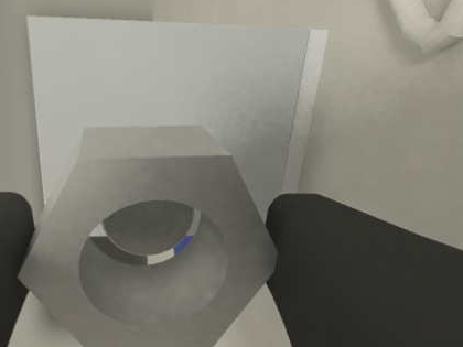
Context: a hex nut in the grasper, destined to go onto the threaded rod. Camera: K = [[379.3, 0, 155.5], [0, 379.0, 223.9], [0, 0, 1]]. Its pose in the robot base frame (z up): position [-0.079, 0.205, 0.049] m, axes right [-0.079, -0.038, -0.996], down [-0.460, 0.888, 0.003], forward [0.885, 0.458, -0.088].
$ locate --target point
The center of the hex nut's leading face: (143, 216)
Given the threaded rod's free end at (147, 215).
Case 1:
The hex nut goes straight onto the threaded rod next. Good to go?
No. Swing the hex nut's tail end 2° to the left and 3° toward the viewer, pivoting on its leading end. Move the hex nut 1 mm to the right and 4 mm away from the viewer. Then push it straight on.

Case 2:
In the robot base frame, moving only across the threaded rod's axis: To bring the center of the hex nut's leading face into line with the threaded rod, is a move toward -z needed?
yes

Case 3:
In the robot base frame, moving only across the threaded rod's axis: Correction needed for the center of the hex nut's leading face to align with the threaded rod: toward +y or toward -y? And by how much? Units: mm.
+y, 3 mm

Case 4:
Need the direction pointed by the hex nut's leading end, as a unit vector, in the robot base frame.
[1.00, 0.01, 0.04]

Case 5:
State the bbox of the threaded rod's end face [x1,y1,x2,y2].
[102, 172, 191, 254]

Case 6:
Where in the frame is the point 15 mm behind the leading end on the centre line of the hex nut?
(153, 261)

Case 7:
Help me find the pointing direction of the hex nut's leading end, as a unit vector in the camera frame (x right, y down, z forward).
[-0.12, -0.45, 0.88]

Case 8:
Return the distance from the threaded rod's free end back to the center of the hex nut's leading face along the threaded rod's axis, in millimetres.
8 mm

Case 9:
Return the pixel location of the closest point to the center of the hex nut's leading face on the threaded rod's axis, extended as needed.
(150, 233)

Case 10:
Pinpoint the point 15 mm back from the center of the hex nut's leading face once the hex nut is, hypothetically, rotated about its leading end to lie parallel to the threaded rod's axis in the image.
(149, 257)

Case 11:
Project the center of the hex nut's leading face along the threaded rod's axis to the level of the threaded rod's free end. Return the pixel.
(141, 199)

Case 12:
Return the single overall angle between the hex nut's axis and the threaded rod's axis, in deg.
3°
